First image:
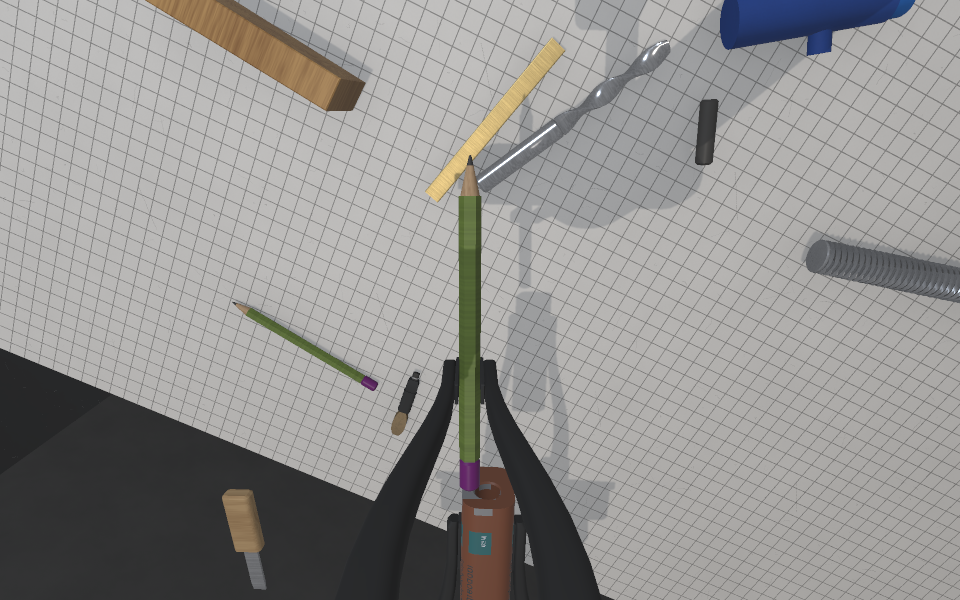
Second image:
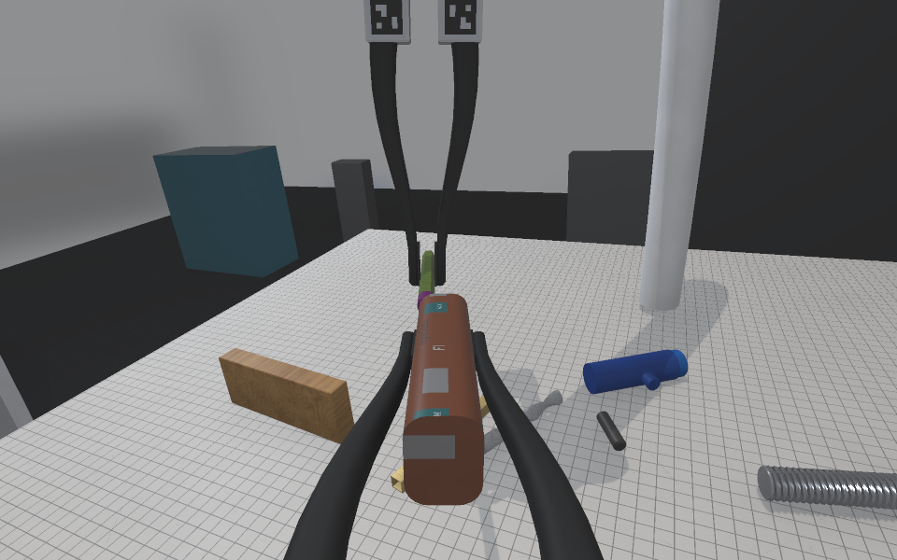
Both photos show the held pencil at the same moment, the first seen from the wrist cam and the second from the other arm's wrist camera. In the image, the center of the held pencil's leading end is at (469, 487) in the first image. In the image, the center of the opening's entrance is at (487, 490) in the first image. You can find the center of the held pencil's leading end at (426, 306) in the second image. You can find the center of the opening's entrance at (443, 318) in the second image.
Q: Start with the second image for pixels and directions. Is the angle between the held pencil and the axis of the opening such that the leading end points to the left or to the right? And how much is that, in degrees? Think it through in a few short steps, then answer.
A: Leading end at (426, 306)
50 mm back along its center line: (427, 275)
If it were straight, that would be at (429, 269)
The difference has a component of 1.7 px to the left
At about 2.06 px/mm, that's 1.7 / 2.06 = 0.8 mm
Its back end leans asin(0.8 / 50) = 1° that way, so its leading end points to the right
Answer: 1° right
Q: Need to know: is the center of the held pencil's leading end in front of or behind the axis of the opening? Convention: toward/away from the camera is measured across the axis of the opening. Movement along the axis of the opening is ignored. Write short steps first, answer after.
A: The second image: leading end at (426, 306), opening at (443, 318)
The first image: leading end at (469, 487), opening at (487, 490)
Let g be the gap along the axis, d the offset away from the second image's camera, and s the offset to the right in the second image
s ≈ -6.7 mm
In the second image it looks 4.4 mm out along the axis: 0.39 g - 0.92 d - 0.04 s = 4.4
In the first image it looks 0.7 mm out along the axis: 0.81 g + 0.58 d + 0.06 s = 0.7
Solving: g = 3.5 mm, d = -3.0 mm
Answer: In front
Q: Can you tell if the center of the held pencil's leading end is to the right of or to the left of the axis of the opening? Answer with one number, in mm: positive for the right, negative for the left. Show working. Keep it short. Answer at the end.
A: Leading end at (426, 306), opening at (443, 318)
Gap along the axis ≈ 3.5 mm
Pushed straight in, it lands at (425, 310)
Its miss has a component of 17.5 px to the left
Scale that way ≈ 2.62 px/mm
Offset = 17.5 / 2.62 = 6.7 mm
Answer: -6.7
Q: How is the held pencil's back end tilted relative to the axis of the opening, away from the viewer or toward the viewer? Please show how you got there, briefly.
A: Leading end at (426, 306)
50 mm back along its center line: (427, 275)
If it were straight, that would be at (429, 269)
The difference has a component of 6.7 px away from the viewer
At about 1.96 px/mm, that's 6.7 / 1.96 = 3.4 mm
Its back end leans asin(3.4 / 50) = 4° that way, so its leading end points toward the viewer
Answer: Away
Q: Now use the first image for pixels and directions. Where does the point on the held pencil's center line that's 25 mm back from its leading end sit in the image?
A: (469, 420)
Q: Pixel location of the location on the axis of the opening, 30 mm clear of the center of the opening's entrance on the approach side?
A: (490, 414)
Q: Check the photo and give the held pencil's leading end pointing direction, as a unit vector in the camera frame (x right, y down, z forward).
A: [0.00, 0.98, 0.21]
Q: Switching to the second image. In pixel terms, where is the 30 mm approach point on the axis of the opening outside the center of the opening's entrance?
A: (443, 291)
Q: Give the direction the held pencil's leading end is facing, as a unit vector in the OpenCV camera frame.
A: [0.02, 0.25, -0.97]
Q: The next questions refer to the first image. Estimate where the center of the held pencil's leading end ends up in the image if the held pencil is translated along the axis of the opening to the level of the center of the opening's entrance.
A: (469, 496)
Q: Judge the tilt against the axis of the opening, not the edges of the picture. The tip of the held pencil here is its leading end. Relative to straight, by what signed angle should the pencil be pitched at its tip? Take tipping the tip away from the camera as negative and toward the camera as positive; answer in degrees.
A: -4°
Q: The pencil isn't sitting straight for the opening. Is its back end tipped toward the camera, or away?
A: Away
